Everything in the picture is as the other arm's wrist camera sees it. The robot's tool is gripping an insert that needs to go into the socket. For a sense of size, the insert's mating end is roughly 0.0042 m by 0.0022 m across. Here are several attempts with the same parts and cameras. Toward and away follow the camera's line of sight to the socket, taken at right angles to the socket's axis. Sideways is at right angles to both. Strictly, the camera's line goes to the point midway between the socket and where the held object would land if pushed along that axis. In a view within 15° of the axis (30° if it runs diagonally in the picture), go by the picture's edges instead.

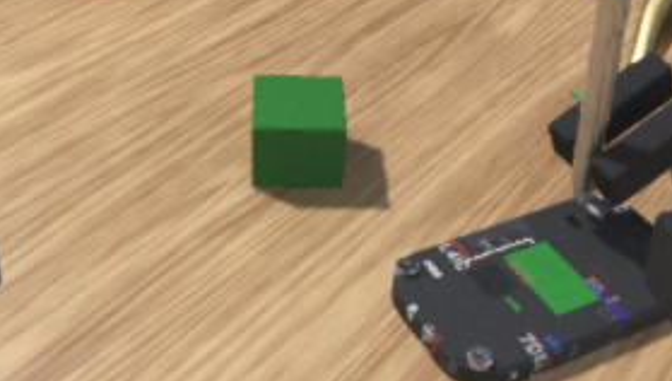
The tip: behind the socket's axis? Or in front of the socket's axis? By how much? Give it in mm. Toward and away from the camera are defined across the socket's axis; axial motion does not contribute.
In front, 1 mm
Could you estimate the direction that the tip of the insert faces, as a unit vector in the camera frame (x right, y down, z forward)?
[0.10, 0.67, 0.74]

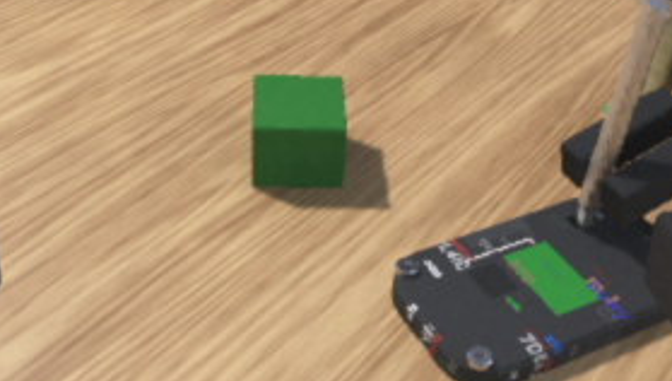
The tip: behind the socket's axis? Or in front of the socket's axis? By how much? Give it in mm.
In front, 1 mm
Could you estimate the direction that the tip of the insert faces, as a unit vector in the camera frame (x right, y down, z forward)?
[-0.05, 0.73, 0.68]
